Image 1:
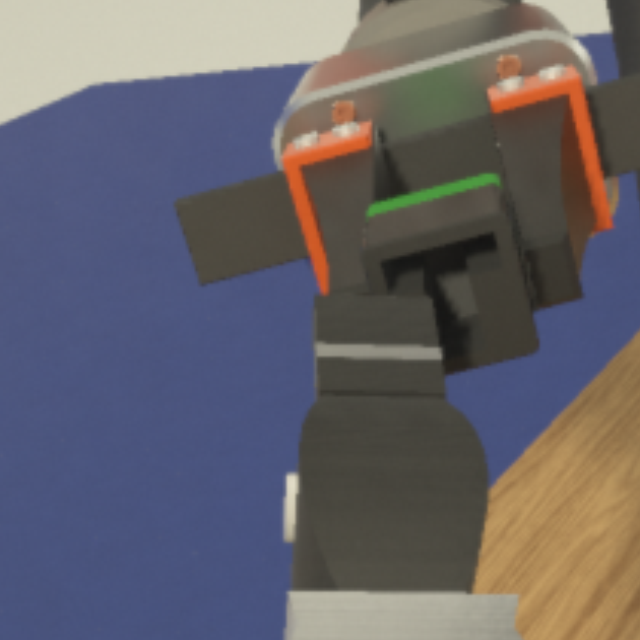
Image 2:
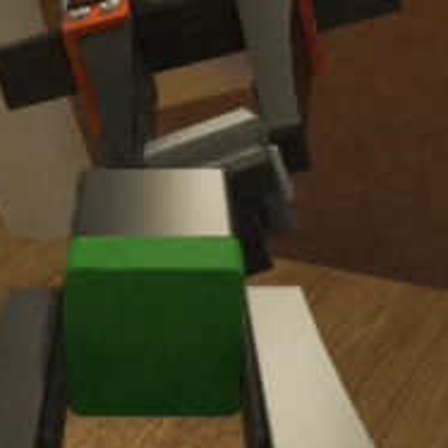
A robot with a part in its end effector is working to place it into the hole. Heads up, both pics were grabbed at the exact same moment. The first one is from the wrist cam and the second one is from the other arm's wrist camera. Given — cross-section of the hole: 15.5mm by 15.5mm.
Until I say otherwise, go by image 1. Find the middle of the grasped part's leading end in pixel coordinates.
(368, 341)
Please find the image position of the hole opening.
(451, 301)
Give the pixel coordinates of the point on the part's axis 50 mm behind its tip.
(394, 618)
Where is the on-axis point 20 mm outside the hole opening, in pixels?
(453, 347)
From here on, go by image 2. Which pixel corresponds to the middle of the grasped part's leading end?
(237, 225)
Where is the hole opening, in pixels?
(154, 234)
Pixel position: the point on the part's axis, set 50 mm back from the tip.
(216, 180)
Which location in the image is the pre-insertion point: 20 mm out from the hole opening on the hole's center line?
(154, 171)
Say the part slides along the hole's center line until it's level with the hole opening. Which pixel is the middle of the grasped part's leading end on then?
(239, 242)
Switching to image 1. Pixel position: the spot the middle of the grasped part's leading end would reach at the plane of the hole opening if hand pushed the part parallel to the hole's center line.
(369, 330)
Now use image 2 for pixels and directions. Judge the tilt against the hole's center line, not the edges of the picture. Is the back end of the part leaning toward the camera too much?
No
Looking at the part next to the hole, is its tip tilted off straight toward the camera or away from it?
Its tip is tilted off toward the camera.
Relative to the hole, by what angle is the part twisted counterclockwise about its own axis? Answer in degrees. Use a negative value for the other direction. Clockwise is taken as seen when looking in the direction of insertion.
-20
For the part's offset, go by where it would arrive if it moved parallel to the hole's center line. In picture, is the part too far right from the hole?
Yes
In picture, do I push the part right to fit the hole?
No
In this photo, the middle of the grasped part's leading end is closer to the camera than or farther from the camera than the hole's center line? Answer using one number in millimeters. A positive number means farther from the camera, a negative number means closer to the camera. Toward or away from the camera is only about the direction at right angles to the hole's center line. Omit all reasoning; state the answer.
+2.0
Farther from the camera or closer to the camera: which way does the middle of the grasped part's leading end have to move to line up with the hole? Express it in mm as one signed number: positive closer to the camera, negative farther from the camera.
+2.0
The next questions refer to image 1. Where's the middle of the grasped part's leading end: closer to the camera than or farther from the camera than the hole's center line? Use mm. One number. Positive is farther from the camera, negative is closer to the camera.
+4.4
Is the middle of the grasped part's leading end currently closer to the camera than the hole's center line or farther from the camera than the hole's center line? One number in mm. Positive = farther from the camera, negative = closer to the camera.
+4.4
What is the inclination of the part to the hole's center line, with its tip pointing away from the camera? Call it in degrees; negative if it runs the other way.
-18
